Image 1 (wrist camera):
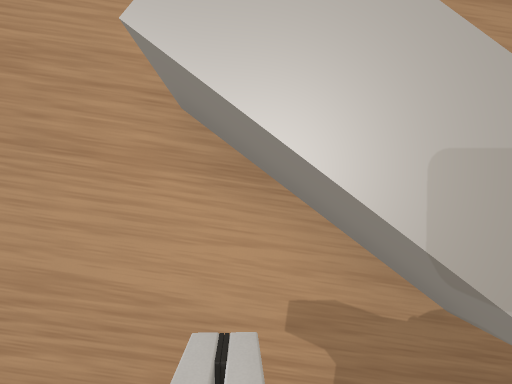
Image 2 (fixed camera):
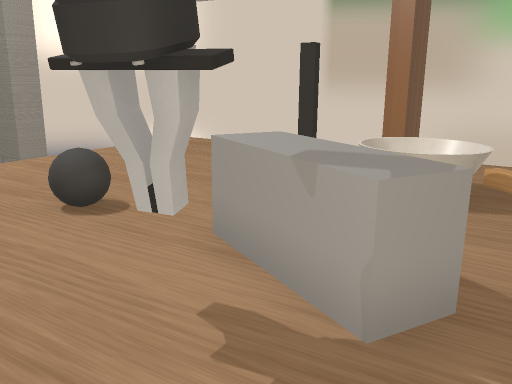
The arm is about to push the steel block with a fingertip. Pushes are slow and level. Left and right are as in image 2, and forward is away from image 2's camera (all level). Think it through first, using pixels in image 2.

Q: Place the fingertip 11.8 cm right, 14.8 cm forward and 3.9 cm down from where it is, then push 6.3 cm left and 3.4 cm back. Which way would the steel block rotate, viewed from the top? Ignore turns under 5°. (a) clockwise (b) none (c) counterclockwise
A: Center of mass: (311, 208)
Path: (332, 205) to (261, 215)
Looking along the push, its line passes 7.5 cm right of the center of mass.
Pushing on the right turns it counterclockwise.
Answer: c
